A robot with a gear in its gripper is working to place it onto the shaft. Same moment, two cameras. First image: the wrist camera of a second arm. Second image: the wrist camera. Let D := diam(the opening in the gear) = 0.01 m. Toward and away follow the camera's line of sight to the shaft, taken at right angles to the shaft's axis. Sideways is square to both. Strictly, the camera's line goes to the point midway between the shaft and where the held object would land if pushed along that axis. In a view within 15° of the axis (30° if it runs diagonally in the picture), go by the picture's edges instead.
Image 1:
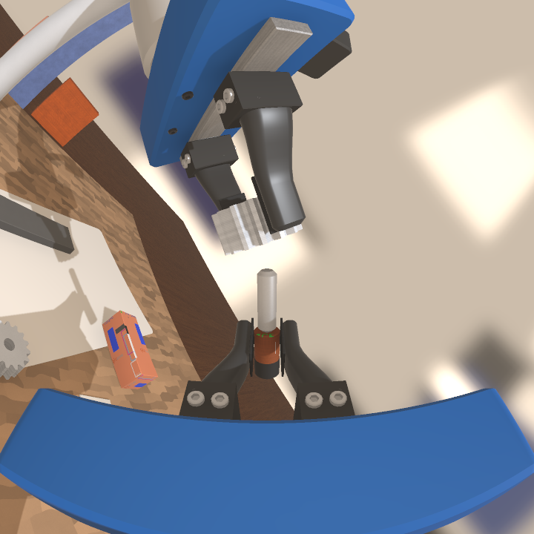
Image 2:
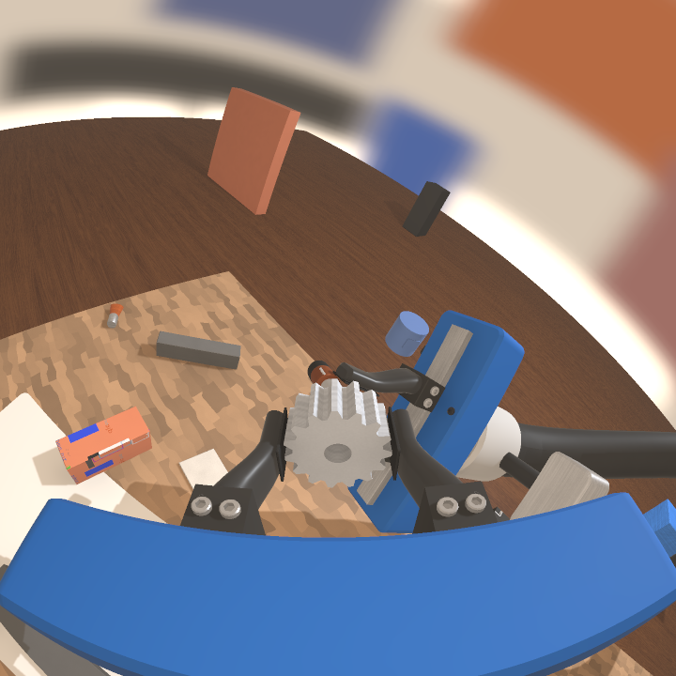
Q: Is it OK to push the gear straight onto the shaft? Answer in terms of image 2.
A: No. Tilt the gear's rear end 19 deg right and 6 deg to the near side, pivoting on its leading end. Shift the gear 4.8 mm right and 4.6 mm to the far side. Then guide it straight on.
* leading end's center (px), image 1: [263, 241]
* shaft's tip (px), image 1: [266, 270]
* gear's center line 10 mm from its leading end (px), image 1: [256, 221]
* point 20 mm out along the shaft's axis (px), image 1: [266, 227]
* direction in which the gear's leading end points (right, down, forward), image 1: [0.32, 0.93, 0.16]
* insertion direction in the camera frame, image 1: [0.00, 0.96, 0.27]
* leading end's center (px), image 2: [337, 419]
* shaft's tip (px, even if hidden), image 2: [344, 409]
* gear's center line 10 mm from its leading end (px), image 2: [337, 436]
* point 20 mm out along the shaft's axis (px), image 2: [358, 429]
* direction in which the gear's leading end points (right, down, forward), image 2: [-0.01, -0.44, 0.90]
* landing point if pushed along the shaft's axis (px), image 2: [330, 407]
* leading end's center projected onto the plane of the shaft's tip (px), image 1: [263, 266]
